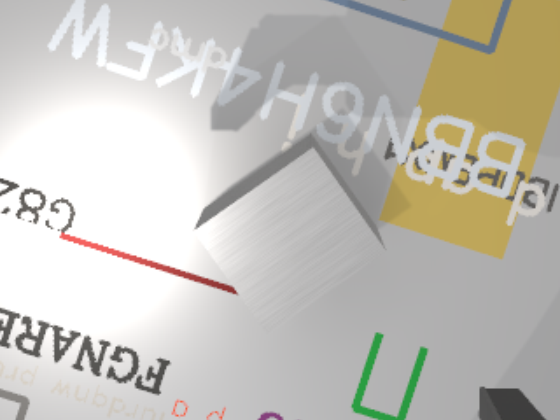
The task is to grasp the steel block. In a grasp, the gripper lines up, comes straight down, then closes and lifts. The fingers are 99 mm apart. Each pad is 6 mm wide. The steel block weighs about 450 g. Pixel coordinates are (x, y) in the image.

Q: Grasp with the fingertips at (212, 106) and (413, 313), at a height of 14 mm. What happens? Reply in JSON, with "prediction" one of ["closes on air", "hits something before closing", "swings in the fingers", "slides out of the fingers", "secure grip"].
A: {"prediction": "secure grip"}
